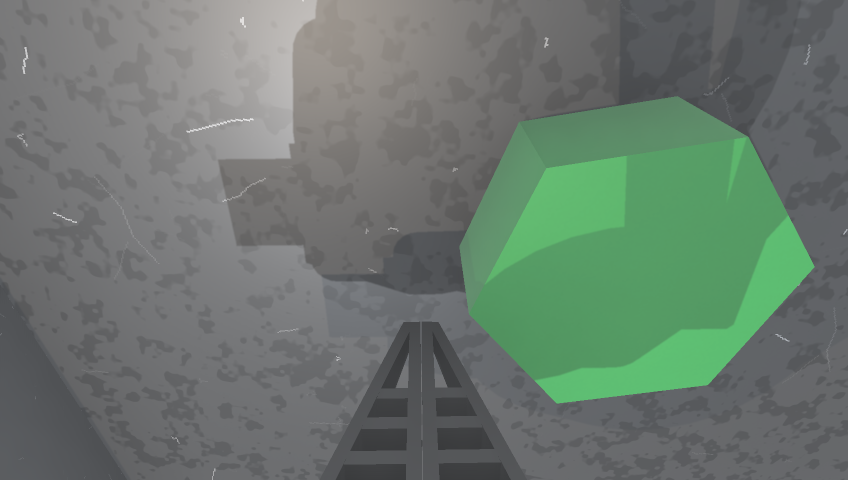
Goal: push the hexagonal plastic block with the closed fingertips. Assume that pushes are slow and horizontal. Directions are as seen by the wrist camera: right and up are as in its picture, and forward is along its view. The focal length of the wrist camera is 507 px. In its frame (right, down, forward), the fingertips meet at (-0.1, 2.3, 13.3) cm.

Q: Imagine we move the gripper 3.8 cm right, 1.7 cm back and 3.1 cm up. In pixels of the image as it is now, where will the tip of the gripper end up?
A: (588, 207)

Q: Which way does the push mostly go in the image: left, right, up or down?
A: right

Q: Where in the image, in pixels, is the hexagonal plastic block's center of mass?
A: (614, 255)

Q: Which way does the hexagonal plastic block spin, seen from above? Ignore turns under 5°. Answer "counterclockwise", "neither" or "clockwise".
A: clockwise

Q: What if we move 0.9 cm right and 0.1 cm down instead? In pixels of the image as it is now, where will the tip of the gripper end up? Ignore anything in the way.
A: (454, 333)

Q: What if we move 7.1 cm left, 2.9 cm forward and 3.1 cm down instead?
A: (197, 409)

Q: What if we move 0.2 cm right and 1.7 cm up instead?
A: (429, 264)
